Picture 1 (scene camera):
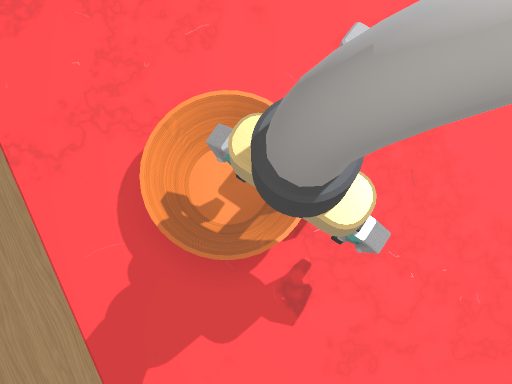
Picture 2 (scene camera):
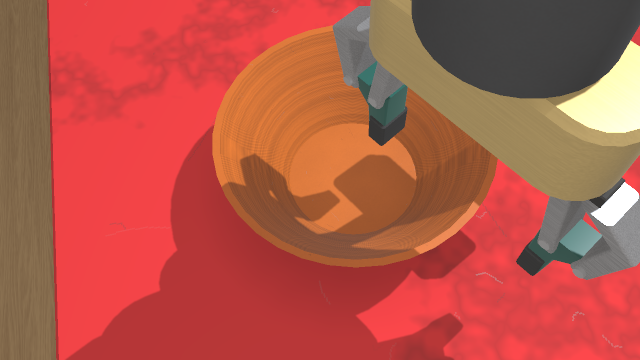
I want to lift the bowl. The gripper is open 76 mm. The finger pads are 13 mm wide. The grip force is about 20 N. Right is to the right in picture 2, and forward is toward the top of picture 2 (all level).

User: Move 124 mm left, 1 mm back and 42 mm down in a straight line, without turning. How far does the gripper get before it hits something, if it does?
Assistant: About 45 mm
